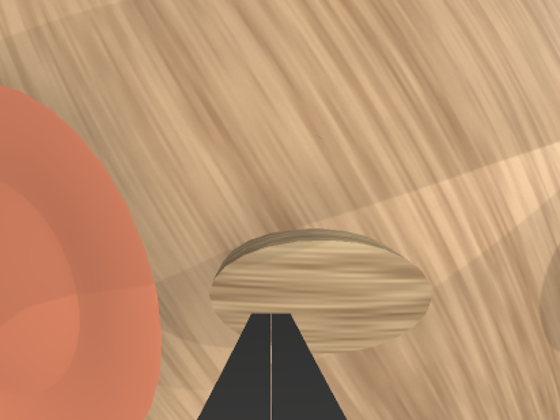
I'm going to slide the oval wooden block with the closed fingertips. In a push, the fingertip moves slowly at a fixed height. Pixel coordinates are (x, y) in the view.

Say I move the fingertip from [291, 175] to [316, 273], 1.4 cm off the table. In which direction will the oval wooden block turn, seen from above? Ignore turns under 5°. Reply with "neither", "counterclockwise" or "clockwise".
neither

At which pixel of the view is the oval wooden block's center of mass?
[320, 288]

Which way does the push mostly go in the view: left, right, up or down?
down
